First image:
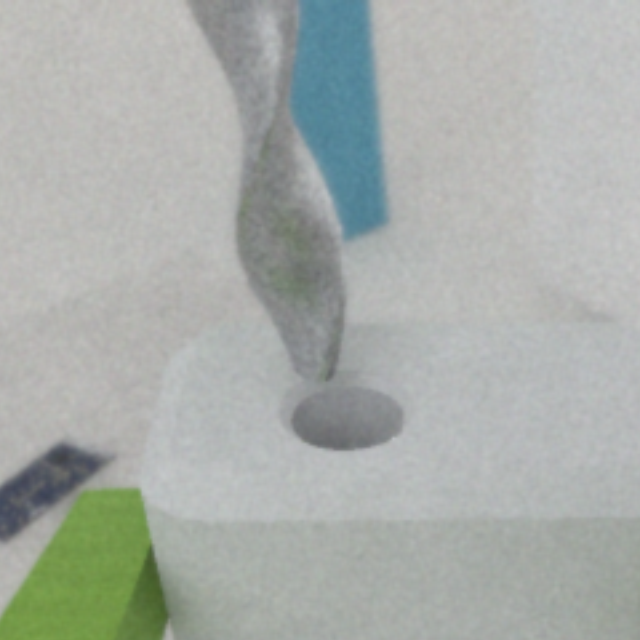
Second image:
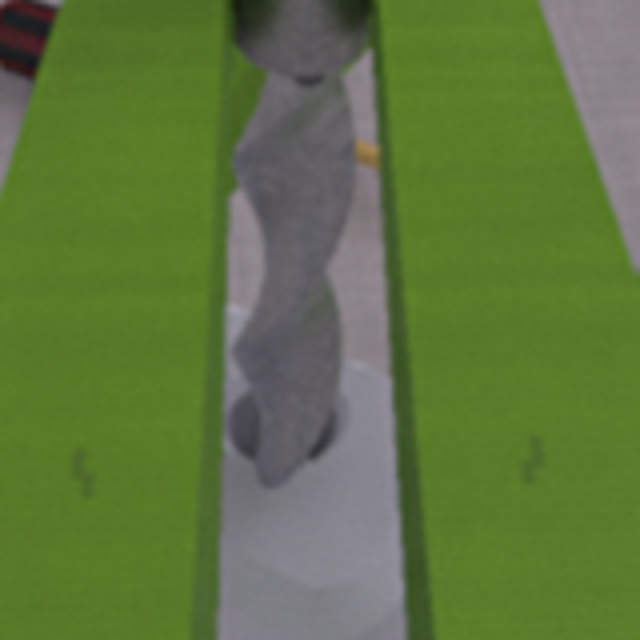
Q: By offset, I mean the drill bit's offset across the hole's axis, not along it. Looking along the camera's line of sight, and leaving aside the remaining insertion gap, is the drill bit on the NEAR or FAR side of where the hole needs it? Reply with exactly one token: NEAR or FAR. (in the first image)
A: FAR
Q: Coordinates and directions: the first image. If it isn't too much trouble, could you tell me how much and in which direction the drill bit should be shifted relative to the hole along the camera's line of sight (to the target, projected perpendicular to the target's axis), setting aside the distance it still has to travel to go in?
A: 3.6 mm toward the camera
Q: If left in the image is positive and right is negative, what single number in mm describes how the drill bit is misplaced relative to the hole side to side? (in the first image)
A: +2.1 mm
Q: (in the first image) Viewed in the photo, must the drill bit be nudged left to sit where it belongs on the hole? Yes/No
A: No
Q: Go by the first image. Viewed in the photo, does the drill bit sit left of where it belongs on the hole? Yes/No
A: Yes
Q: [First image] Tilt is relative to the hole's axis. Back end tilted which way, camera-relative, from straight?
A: Away from the camera.
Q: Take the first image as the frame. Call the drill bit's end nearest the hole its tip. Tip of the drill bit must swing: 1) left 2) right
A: 1
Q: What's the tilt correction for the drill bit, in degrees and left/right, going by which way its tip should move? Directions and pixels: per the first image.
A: 6° left
